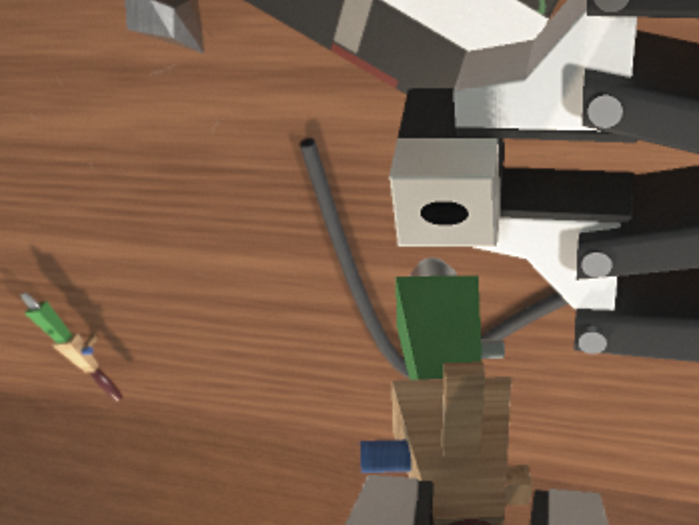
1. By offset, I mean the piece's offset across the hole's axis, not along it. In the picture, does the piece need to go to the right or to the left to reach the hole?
It needs to go to the right.

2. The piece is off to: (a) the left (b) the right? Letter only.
a

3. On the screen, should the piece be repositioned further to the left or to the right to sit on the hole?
It should be repositioned further to the right.

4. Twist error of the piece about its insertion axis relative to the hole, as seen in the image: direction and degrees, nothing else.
clockwise 5°

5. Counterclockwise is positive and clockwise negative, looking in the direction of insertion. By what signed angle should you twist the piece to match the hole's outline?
+5°

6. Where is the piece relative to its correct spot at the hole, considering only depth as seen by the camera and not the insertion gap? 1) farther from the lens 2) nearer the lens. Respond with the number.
1

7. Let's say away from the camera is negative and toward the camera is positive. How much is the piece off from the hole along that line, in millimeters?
-3.7 mm

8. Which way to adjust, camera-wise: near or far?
Near.

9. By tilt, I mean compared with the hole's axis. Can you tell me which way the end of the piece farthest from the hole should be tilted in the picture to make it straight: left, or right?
Left

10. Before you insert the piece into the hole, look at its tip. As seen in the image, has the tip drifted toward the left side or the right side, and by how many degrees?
The left side, 9 degrees

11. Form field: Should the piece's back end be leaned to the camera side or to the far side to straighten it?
The back end should be leaned 5° to the far side.

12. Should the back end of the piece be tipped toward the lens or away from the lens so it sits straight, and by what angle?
Away from the lens, 5°
